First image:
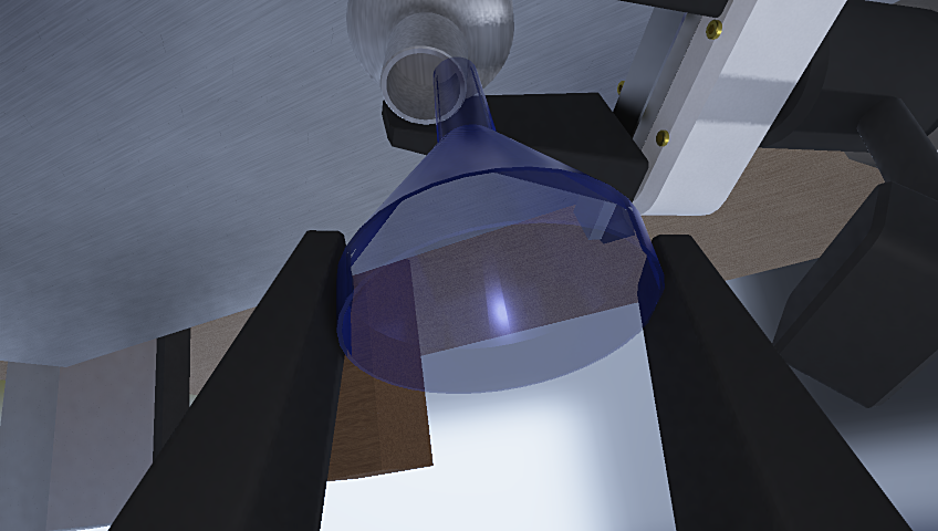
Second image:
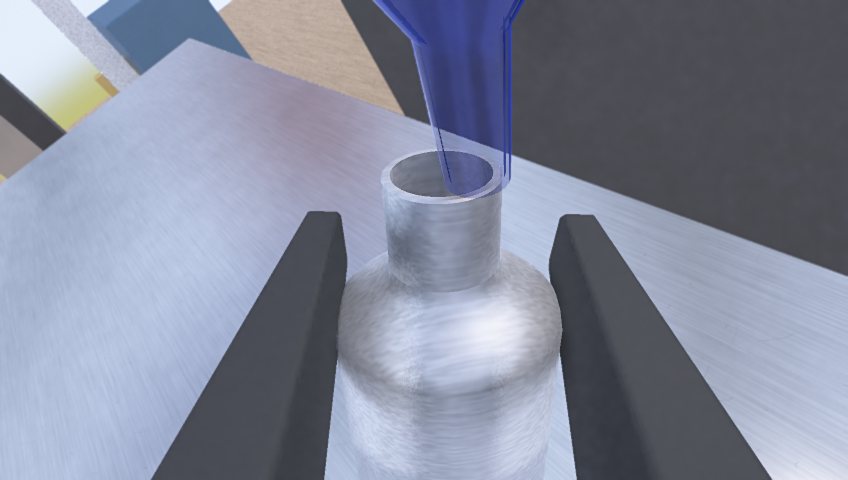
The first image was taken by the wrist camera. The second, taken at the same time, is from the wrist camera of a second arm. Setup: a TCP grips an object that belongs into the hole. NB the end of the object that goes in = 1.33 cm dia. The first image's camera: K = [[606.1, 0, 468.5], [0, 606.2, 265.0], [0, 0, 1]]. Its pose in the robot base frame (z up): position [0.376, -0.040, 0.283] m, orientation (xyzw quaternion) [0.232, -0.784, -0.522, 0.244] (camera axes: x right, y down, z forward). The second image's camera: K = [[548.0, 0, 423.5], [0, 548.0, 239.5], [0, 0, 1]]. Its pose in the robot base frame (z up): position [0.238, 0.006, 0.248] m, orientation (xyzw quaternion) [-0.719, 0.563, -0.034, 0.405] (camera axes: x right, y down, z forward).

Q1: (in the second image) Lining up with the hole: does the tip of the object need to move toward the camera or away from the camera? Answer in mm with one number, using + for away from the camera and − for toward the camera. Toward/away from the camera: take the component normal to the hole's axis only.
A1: 6.7
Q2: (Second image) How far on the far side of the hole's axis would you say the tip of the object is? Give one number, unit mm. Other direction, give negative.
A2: -6.7
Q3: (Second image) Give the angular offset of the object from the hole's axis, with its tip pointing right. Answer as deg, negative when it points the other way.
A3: 6
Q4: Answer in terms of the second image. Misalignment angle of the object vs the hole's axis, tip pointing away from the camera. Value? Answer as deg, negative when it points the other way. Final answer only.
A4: 10
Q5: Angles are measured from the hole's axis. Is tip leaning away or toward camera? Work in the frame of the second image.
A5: away
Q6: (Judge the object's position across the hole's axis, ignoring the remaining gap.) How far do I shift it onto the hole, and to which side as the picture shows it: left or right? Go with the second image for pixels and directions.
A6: 6.1 mm to the left
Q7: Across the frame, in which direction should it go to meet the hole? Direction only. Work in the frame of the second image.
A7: left
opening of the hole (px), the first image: [423, 87]
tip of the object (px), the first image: [455, 76]
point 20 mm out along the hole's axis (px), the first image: [417, 134]
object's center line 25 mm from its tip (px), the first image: [469, 150]
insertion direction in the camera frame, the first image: [0.01, -0.72, 0.69]
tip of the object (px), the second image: [477, 177]
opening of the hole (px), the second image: [441, 172]
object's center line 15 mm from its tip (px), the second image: [467, 93]
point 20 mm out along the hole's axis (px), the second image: [437, 54]
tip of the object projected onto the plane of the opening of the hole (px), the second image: [477, 189]
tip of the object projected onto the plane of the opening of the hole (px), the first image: [455, 71]
